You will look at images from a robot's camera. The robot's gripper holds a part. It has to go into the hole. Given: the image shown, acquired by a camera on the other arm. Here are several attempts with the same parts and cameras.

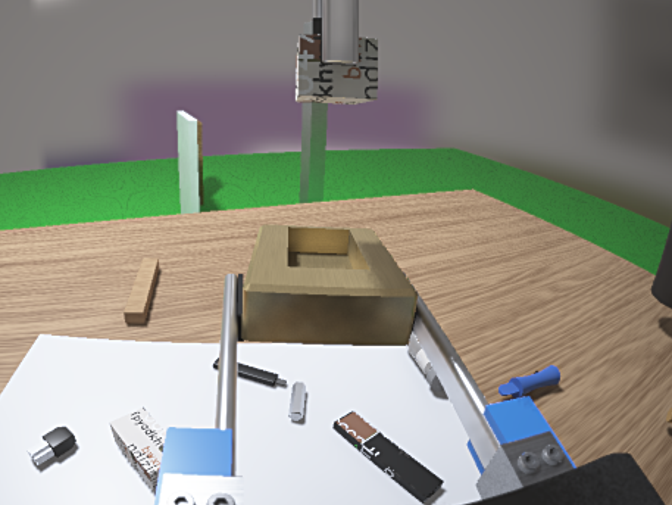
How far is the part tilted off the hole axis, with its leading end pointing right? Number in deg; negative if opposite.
0.0
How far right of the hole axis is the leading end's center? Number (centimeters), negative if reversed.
0.00

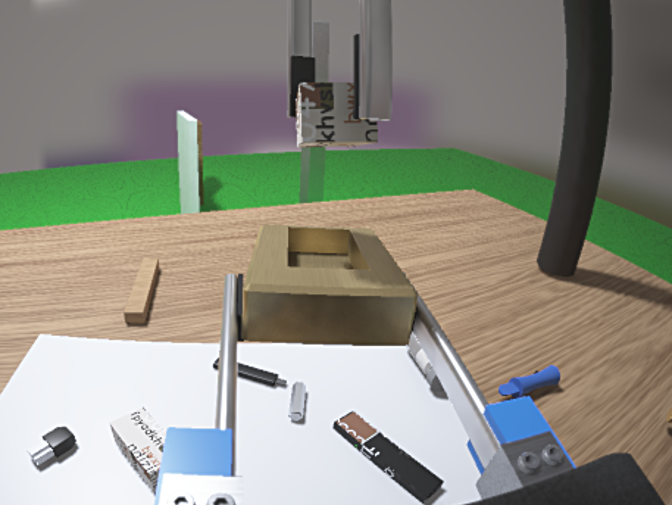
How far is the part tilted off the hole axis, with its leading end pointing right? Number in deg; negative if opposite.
+3.7
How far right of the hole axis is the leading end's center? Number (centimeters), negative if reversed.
+0.12

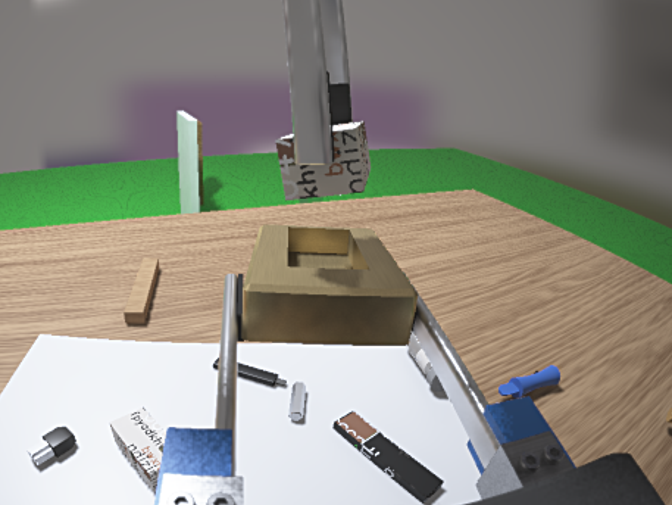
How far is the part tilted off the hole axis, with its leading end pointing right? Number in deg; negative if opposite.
+11.4
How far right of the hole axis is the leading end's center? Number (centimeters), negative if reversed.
+0.29

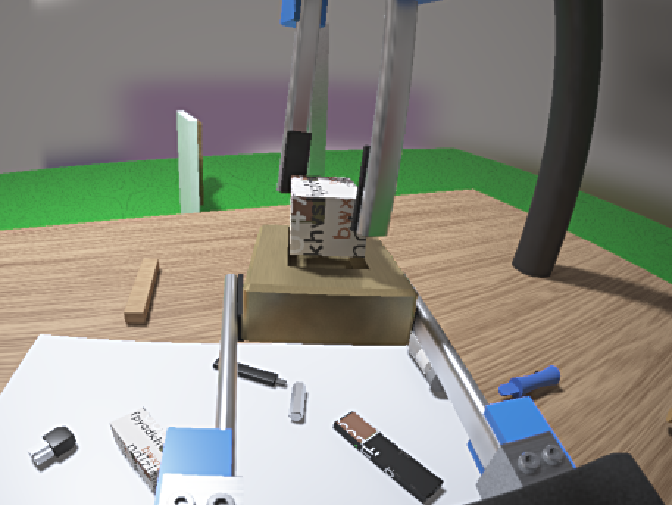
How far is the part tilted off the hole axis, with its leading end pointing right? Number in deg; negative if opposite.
0.0
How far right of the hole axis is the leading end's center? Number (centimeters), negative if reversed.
-0.08

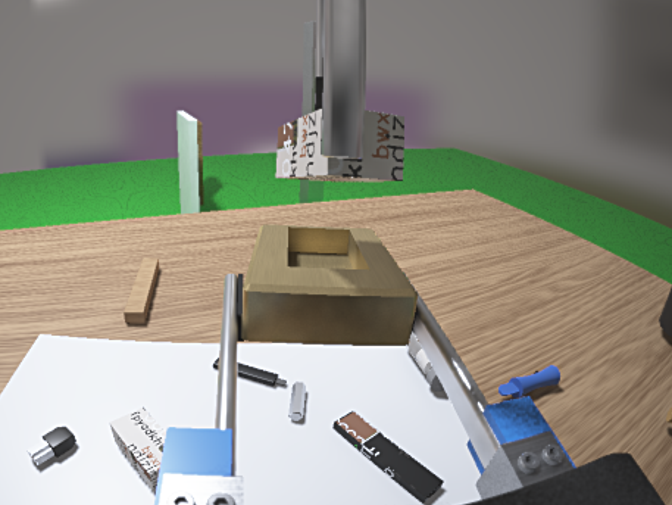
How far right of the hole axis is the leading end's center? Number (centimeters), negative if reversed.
+0.17

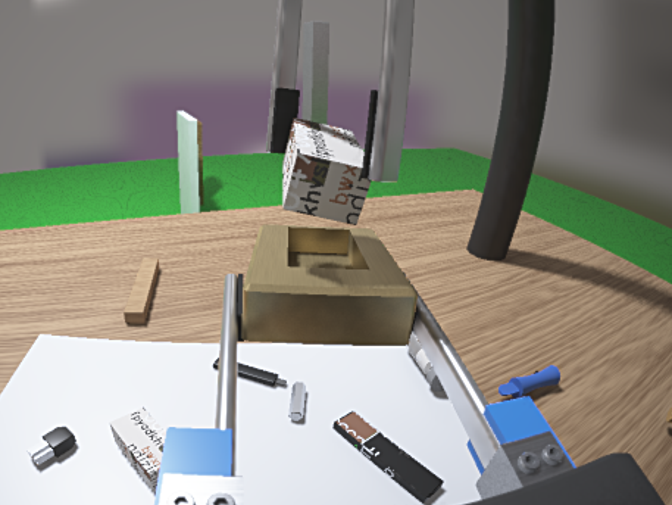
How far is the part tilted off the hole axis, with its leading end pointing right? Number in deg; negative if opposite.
-12.3
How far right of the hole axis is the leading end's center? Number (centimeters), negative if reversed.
-0.47
